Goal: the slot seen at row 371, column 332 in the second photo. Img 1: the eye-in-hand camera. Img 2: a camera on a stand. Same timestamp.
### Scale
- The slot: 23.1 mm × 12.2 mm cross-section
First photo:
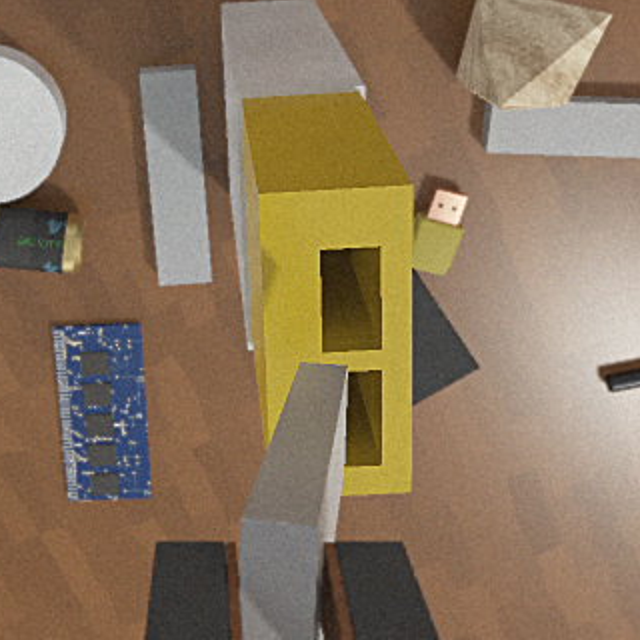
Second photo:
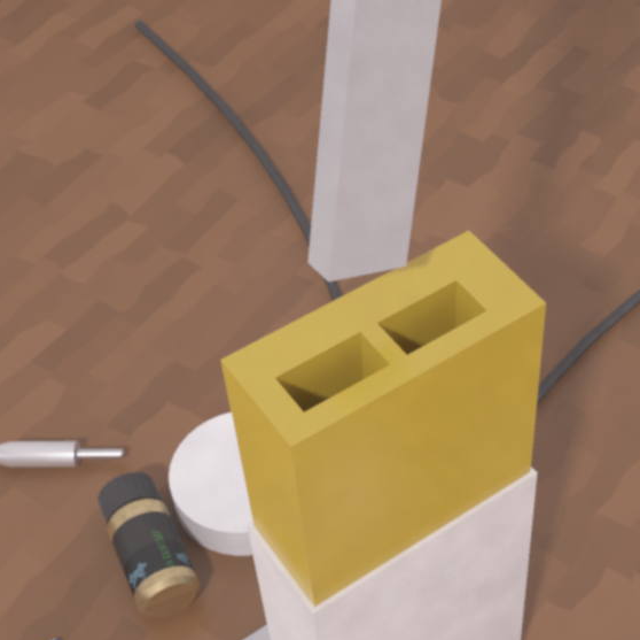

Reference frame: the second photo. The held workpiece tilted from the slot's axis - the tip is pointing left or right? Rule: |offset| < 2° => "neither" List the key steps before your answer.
Tip at [357, 264]
50 mm back along its center line: [381, 47]
If it were straight, that would be at [345, 83]
The difference has a component of 41.0 px right
At about 5.08 px/mm, that's 41.0 / 5.08 = 8.1 mm
Its back end leans asin(8.1 / 50) = 9° that way, so its tip points left
Answer: Left
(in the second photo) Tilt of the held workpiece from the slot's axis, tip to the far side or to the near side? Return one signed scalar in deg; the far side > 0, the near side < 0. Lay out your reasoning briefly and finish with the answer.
If it were straight, the held workpiece would be seen about 44° from end-on
It's seen about 62° from end-on
Its back end leans 62 - 44 = 18° to the far side, so its tip points to the near side
Answer: -18
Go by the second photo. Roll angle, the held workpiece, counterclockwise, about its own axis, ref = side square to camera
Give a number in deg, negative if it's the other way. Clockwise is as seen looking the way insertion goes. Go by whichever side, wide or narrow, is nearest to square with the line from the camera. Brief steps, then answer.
Across its tip, its midline runs from [318, 272] to [395, 257]
Square to the camera, that would run from [312, 259] to [402, 269]
So it's rolled about 34° counterclockwise
Answer: 34
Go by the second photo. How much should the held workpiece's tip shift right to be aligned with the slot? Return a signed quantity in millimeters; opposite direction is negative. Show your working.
Tip at [357, 264], slot at [332, 371]
Gap along the axis ≈ 19.1 mm
Pushed straight in, it lands at [361, 322]
Its miss has a component of 32.5 px right
Scale that way ≈ 4.38 px/mm
Offset = 32.5 / 4.38 = 7.4 mm
Answer: -7.4
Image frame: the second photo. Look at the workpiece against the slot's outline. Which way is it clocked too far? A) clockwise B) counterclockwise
A
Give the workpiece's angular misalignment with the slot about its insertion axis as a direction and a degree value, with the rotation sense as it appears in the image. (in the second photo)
clockwise 4 deg
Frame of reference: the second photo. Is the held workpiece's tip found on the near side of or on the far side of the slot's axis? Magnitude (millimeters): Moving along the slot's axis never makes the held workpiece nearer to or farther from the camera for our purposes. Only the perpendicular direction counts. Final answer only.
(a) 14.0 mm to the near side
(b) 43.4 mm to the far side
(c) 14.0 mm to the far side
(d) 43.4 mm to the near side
c
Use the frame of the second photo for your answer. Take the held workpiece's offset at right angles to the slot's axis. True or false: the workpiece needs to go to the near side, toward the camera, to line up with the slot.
True
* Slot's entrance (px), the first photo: [353, 419]
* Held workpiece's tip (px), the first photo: [322, 415]
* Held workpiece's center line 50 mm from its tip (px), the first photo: [300, 507]
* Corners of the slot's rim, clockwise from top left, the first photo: [322, 372], [381, 369], [382, 465], [325, 468]
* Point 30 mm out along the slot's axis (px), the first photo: [376, 507]
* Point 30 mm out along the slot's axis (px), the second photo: [323, 279]
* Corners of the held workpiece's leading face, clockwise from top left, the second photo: [308, 262], [384, 248], [406, 266], [328, 282]
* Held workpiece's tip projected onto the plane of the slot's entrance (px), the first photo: [311, 365]
